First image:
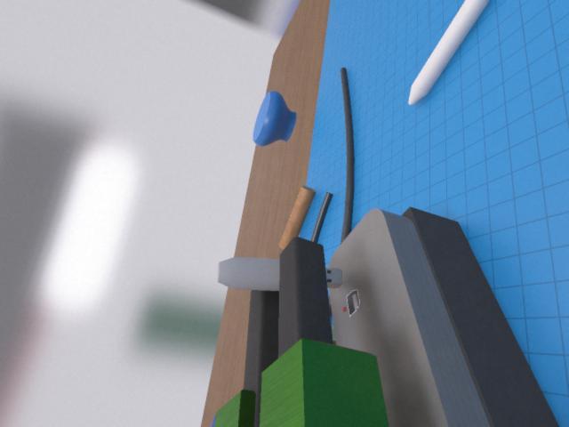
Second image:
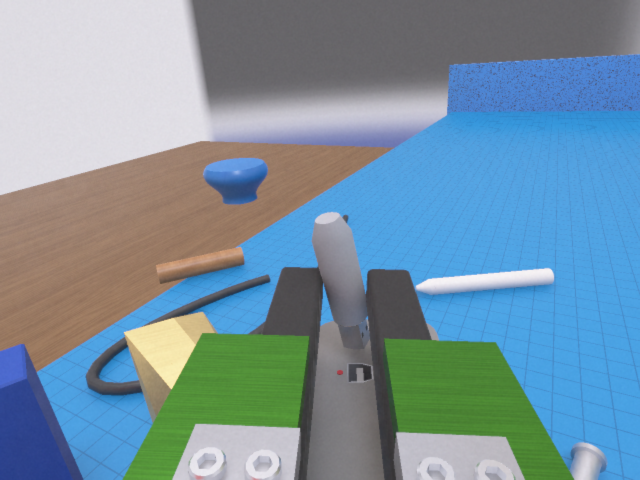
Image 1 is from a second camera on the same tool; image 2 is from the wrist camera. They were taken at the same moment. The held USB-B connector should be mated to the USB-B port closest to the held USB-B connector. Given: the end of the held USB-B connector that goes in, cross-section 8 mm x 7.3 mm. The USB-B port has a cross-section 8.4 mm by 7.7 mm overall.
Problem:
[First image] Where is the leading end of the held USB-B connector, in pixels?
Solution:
(338, 277)
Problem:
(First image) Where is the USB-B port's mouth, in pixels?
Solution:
(353, 301)
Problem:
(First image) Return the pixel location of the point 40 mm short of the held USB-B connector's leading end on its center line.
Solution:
(242, 273)
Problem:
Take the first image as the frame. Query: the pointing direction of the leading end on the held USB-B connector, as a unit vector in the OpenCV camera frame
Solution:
[0.97, 0.09, 0.24]
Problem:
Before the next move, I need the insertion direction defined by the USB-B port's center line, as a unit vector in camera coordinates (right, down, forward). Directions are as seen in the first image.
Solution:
[0.92, 0.25, 0.30]
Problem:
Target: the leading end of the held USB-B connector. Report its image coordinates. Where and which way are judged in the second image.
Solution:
(358, 341)
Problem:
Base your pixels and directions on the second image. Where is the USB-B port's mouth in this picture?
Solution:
(359, 372)
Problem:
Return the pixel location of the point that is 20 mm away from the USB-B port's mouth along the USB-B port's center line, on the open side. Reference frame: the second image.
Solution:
(358, 322)
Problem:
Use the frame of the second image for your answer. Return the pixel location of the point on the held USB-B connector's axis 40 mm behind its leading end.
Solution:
(333, 244)
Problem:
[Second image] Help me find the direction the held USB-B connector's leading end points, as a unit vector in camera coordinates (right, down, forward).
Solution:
[0.23, 0.86, 0.45]
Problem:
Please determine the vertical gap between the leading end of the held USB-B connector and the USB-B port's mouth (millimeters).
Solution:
4.8 mm
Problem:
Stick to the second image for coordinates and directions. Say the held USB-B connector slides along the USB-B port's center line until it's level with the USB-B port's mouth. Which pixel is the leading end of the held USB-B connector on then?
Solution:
(358, 352)
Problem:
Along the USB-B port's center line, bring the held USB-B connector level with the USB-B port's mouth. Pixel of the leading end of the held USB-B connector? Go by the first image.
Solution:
(349, 280)
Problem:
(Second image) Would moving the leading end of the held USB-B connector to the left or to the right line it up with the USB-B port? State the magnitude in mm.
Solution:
right, 0.3 mm
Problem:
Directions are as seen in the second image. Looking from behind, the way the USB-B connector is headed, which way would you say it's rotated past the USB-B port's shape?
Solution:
Clockwise.
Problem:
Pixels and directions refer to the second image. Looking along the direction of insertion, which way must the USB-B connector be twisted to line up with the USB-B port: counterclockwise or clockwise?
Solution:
counterclockwise
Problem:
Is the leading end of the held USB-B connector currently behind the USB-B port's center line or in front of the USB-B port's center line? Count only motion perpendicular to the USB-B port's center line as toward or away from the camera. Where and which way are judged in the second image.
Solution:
behind
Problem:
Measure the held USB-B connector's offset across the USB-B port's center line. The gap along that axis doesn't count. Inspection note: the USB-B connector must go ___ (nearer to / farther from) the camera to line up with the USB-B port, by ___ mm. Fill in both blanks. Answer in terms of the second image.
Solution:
Nearer to, 10.0 mm
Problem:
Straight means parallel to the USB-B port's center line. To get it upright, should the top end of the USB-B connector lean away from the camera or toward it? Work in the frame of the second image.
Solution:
away
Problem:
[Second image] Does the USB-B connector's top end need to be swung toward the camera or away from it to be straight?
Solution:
The top end needs to be swung away from the camera.
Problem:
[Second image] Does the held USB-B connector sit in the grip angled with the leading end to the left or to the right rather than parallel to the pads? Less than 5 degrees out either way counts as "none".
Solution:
right
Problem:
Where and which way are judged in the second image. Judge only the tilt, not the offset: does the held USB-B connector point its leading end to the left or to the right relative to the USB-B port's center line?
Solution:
right
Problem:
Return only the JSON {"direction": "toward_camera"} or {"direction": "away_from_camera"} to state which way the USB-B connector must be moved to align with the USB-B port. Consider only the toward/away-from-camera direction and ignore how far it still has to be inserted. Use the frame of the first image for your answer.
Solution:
{"direction": "toward_camera"}
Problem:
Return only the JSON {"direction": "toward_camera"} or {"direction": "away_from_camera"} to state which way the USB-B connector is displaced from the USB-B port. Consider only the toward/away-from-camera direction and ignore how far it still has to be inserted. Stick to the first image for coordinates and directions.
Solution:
{"direction": "away_from_camera"}
